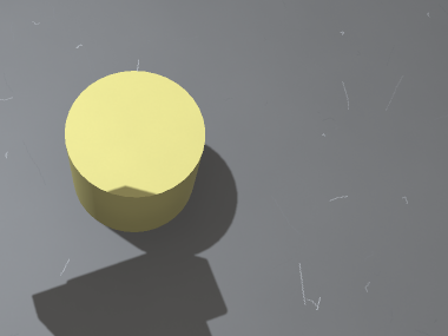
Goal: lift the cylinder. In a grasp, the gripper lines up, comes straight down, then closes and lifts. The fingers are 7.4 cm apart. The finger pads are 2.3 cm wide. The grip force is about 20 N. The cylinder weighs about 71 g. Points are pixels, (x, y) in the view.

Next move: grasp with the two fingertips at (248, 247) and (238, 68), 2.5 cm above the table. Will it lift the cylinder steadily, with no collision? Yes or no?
No
